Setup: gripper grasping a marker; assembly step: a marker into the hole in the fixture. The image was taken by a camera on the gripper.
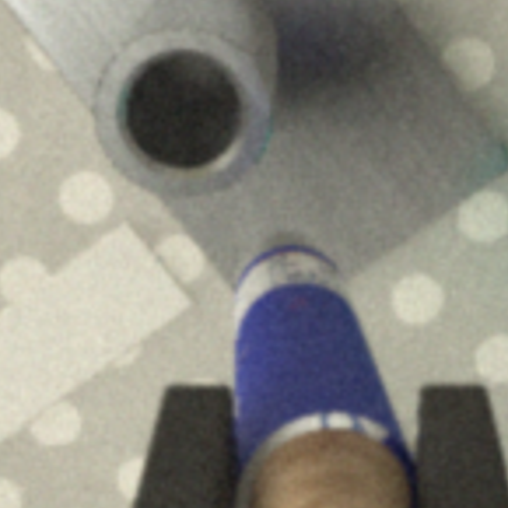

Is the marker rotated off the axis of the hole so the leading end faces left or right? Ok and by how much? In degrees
left, 1 degree
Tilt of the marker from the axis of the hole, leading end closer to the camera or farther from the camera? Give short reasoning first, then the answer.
If it were straight, the marker would be seen about 20° from end-on
It's seen about 12° from end-on
Its tail end leans 20 - 12 = 8° closer to the camera, so its leading end points farther from the camera
=> farther
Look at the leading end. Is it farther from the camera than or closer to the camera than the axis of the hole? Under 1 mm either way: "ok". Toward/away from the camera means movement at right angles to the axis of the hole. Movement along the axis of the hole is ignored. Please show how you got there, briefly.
Leading end at (288, 282), hole at (183, 115)
Gap along the axis ≈ 7.7 mm
Pushed straight in, it lands at (288, 266)
Its miss has a component of 134.5 px farther from the camera
Scale that way ≈ 6.17 px/mm
Offset = 134.5 / 6.17 = 21.8 mm
=> farther
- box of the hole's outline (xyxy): [124, 57, 241, 171]
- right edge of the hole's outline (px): (241, 123)
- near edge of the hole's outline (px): (190, 58)
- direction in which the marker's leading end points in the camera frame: [-0.08, -0.14, 0.99]
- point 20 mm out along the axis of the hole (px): (172, 146)
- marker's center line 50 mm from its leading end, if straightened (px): (286, 424)
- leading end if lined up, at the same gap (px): (179, 126)
